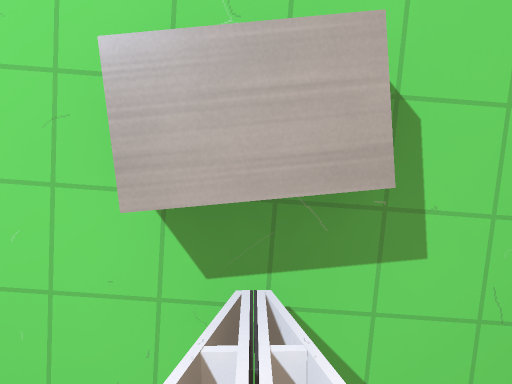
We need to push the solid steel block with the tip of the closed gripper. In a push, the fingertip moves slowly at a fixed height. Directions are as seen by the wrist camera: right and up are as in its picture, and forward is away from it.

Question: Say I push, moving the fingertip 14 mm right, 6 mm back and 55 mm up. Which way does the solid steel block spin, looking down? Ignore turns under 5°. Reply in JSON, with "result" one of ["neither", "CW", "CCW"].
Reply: {"result": "CCW"}

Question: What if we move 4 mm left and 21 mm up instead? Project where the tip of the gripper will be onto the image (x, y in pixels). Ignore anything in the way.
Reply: (239, 235)

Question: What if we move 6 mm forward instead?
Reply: (253, 309)
